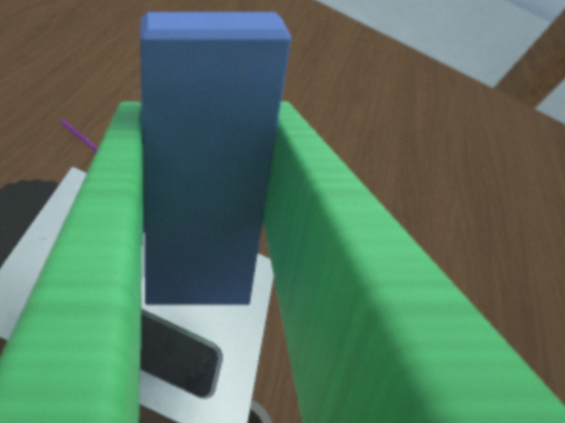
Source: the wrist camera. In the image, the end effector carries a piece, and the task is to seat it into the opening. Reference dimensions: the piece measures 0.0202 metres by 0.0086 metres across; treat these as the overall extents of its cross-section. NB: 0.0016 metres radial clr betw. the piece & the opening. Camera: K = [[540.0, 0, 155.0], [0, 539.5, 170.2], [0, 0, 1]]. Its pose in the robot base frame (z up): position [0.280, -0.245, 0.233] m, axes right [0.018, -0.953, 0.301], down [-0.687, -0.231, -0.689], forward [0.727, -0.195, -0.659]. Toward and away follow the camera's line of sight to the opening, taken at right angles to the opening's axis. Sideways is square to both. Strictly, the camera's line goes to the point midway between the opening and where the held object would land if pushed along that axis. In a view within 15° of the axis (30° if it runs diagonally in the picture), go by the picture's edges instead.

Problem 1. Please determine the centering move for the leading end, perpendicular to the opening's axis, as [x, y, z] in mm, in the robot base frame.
[-5.4, 1.9, 0.0]

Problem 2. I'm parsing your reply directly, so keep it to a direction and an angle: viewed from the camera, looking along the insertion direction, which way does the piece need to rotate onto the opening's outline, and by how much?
clockwise 17°

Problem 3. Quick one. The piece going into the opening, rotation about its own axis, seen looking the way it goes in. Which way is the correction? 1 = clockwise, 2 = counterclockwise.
1

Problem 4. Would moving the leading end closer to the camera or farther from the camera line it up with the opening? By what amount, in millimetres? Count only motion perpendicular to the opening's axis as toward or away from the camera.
6 mm closer

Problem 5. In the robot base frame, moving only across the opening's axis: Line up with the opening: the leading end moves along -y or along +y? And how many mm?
2 mm +y

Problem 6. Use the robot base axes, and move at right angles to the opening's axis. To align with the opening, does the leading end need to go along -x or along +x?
-x

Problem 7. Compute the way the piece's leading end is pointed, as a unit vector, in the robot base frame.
[-0.13, -0.30, -0.94]

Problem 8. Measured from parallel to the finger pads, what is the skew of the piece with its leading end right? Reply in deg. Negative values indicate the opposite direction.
0

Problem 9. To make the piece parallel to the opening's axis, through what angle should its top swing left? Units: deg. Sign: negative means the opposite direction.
-19

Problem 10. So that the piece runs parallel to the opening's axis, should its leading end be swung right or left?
left

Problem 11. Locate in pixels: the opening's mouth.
(164,348)

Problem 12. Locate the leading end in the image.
(196,291)

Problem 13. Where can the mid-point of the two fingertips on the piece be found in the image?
(201,142)

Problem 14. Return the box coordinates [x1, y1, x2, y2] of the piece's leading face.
[149, 278, 245, 305]

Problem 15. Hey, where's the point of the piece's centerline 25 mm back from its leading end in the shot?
(202,192)

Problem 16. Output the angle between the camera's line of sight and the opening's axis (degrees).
33

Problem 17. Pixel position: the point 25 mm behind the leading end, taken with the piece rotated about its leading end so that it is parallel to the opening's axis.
(248,211)

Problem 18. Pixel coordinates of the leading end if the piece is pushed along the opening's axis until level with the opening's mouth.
(173,327)

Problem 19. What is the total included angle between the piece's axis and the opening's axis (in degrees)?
19
